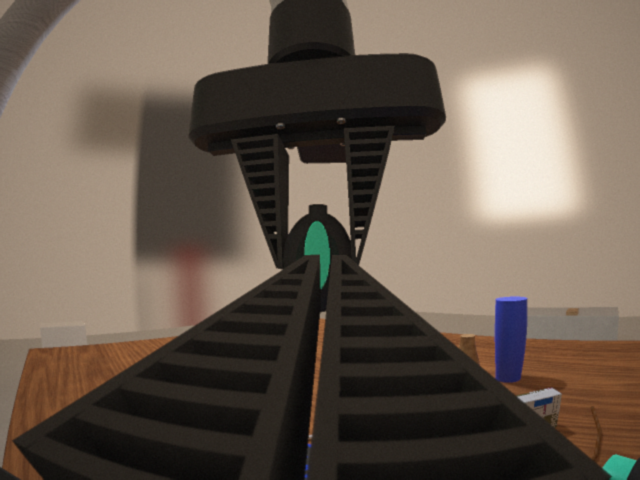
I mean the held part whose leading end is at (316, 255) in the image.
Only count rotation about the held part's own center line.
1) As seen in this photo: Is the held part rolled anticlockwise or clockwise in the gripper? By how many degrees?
clockwise, 2°
